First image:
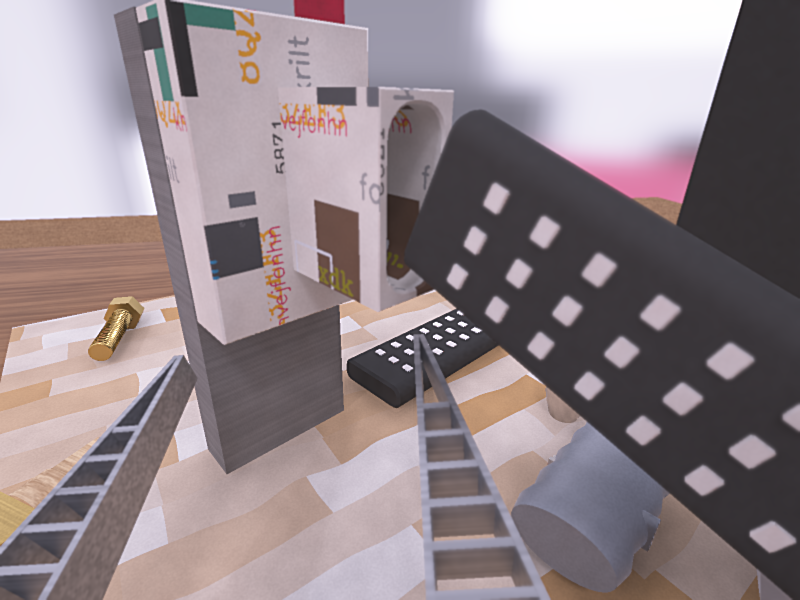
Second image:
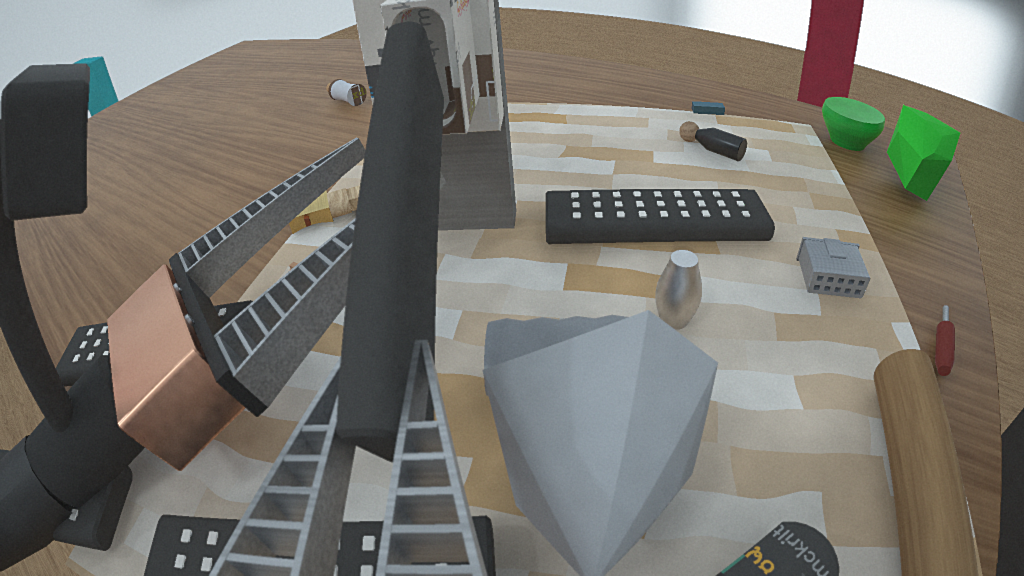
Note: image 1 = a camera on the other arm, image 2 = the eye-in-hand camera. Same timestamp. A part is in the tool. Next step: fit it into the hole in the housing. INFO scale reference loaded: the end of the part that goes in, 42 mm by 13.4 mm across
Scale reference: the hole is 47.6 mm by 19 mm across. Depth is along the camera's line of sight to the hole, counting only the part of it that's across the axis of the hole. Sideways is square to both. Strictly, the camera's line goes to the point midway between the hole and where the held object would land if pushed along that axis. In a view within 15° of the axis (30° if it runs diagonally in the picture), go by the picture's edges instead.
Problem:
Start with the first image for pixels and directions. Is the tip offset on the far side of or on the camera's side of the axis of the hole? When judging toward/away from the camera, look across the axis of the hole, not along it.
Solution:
Camera's side
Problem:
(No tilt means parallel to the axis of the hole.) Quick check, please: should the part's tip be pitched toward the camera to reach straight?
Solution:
No
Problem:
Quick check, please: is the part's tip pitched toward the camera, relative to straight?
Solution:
Yes
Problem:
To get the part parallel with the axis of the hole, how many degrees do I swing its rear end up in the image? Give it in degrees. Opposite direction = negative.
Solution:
21
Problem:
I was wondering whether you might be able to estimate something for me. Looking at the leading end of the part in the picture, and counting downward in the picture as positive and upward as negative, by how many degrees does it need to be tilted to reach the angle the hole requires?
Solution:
+21°
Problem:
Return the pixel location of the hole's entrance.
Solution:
[415, 204]
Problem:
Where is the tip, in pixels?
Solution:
[439, 193]
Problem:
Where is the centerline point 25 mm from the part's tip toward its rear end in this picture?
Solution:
[520, 253]
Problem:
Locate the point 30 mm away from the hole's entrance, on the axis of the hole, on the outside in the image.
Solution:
[516, 229]
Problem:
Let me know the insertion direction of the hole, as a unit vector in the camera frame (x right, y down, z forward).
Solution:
[-0.69, -0.32, 0.65]
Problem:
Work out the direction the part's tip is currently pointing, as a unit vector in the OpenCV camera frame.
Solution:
[-0.68, -0.62, 0.39]
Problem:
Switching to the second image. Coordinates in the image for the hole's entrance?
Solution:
[424, 70]
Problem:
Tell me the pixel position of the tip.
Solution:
[417, 66]
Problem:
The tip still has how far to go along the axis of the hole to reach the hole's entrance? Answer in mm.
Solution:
8.1 mm
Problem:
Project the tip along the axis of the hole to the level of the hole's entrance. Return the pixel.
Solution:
[421, 60]
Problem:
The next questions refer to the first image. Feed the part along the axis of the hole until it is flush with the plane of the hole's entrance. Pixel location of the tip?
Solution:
[415, 188]
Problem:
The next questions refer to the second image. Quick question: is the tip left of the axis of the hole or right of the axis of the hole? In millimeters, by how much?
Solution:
3.1 mm left
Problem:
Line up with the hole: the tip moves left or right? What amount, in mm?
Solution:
3.1 mm right
